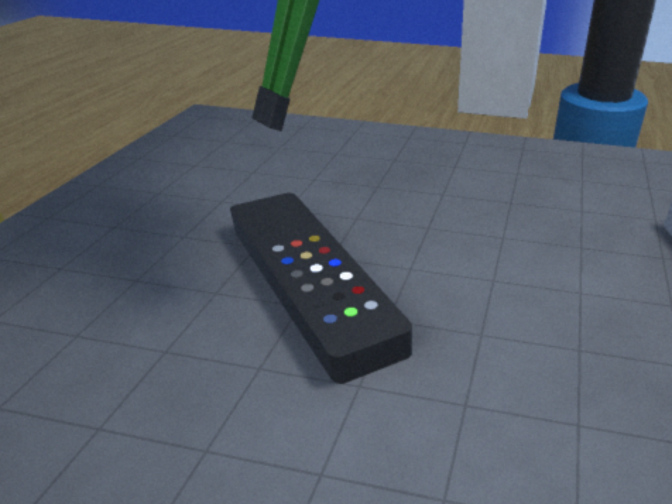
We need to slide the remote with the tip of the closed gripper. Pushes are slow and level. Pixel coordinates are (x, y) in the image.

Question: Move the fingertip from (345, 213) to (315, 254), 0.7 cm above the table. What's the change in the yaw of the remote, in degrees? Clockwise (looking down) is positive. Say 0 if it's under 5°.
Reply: -10
